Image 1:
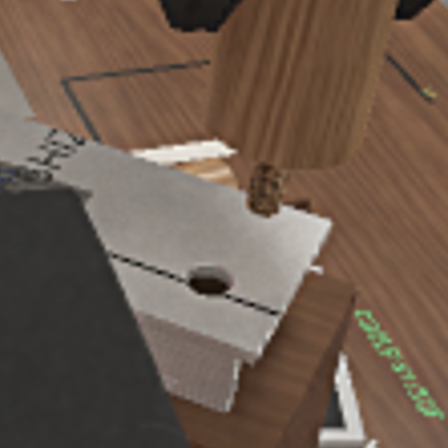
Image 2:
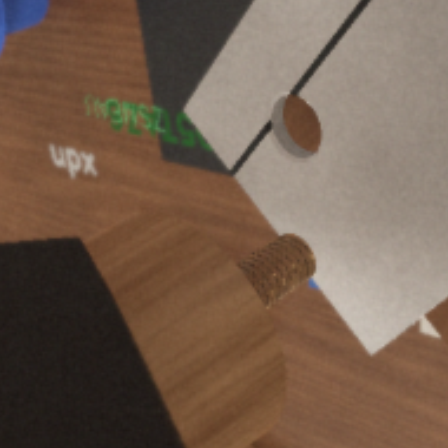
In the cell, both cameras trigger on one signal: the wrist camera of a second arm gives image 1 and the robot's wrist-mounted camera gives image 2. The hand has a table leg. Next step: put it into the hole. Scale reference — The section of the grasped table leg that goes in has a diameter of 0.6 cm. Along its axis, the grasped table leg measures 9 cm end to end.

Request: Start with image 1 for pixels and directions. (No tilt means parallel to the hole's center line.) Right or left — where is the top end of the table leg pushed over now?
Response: It is pushed over to the right.
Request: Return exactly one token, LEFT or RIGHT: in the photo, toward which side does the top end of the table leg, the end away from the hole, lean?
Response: RIGHT
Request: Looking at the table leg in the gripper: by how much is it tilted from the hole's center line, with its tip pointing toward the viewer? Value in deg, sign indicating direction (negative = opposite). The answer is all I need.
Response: 2
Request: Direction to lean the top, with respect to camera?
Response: Toward the camera.
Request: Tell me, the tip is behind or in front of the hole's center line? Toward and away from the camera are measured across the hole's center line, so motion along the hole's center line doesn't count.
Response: Behind
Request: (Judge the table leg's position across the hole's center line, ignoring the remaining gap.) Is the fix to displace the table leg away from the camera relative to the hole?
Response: No
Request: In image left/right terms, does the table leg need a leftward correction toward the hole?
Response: Yes
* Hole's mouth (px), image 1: (209, 279)
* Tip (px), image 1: (262, 207)
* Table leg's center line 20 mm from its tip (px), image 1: (286, 106)
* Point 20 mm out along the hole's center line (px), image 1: (224, 181)
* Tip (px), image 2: (297, 255)
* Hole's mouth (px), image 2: (293, 128)
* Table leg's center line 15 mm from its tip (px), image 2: (202, 318)
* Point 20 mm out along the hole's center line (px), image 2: (166, 190)
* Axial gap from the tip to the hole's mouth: 8.1 mm
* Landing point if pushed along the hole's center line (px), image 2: (343, 228)
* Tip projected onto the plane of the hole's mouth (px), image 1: (255, 245)
